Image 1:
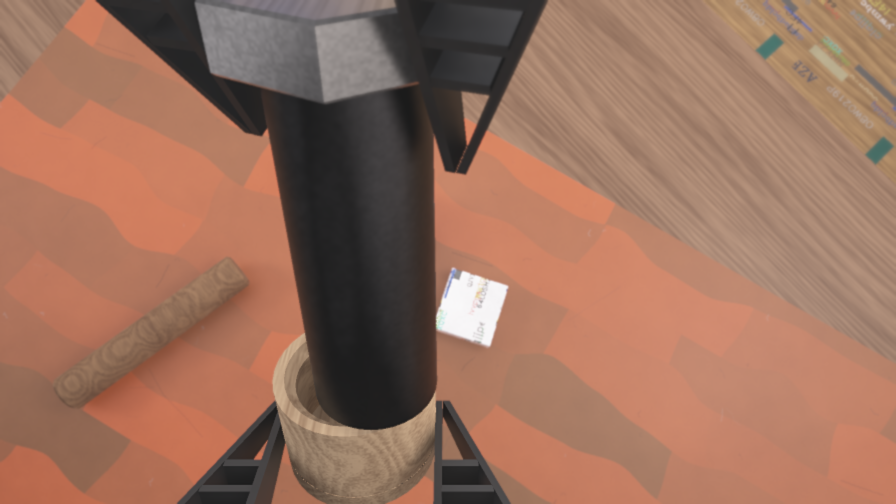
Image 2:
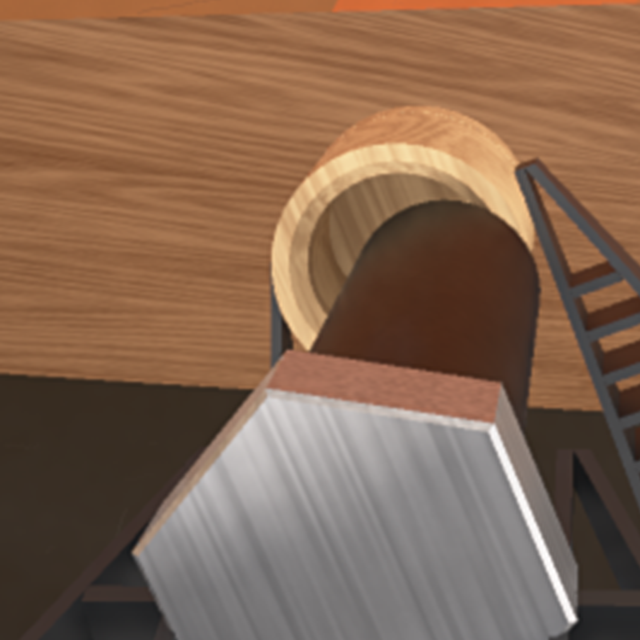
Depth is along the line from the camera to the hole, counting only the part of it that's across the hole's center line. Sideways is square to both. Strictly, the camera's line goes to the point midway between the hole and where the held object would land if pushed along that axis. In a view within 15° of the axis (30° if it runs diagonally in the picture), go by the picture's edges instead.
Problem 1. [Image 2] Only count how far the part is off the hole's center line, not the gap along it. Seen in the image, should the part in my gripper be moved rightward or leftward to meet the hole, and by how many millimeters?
Leftward, 7 mm
